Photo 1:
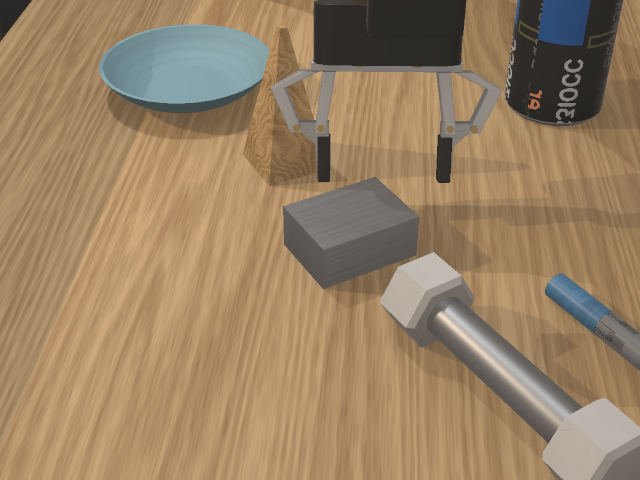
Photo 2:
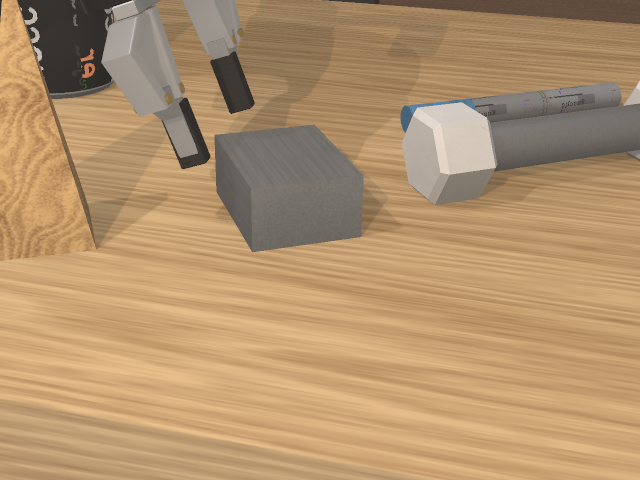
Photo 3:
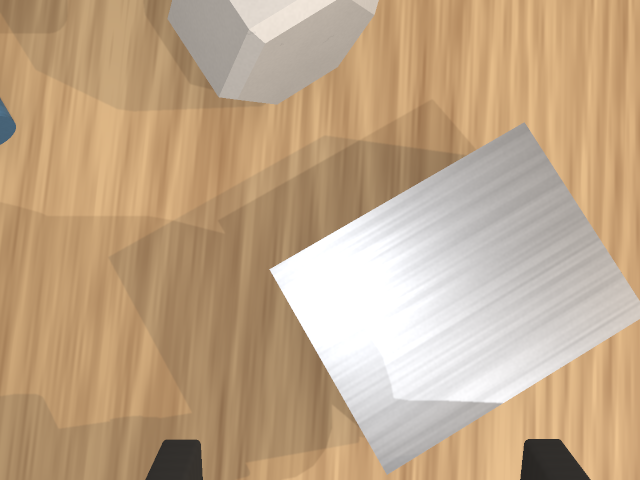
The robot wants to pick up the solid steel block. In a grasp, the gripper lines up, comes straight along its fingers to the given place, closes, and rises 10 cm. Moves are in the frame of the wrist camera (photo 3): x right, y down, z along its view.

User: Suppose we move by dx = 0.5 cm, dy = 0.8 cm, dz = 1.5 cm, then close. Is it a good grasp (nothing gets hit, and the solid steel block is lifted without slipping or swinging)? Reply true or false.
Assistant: false
